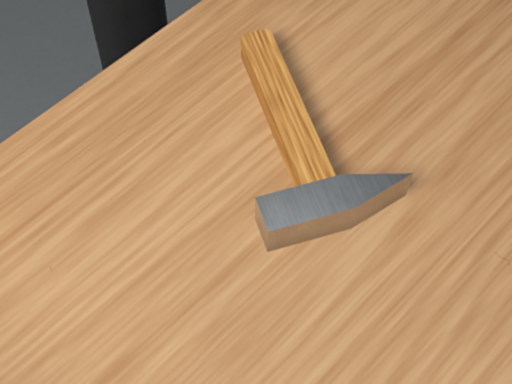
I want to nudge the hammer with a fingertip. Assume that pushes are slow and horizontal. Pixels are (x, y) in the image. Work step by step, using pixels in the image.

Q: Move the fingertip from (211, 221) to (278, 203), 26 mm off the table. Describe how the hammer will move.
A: Center of mass: (318, 199)
The line of the push goes through the center of mass.
That leaves almost no lever to turn it.
Answer: It slides along with almost no turn.
